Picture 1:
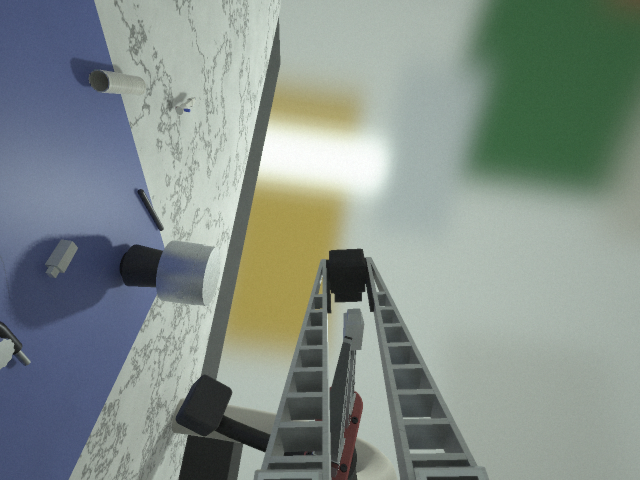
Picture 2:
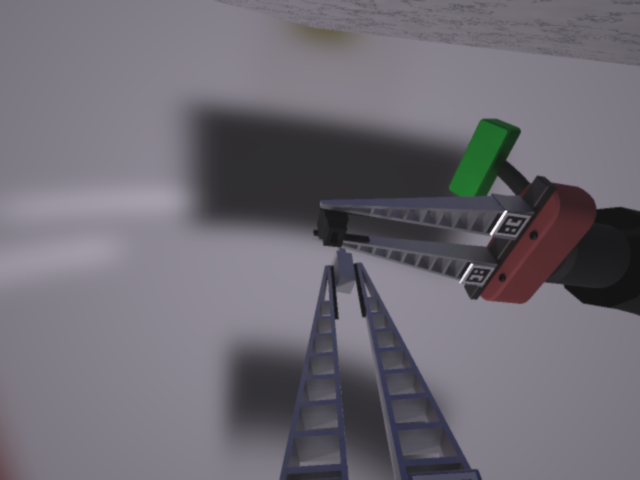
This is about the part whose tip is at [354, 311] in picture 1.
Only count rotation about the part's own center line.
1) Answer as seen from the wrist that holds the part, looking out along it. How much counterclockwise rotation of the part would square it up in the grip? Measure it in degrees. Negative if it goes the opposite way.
21
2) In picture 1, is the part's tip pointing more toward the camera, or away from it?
Toward
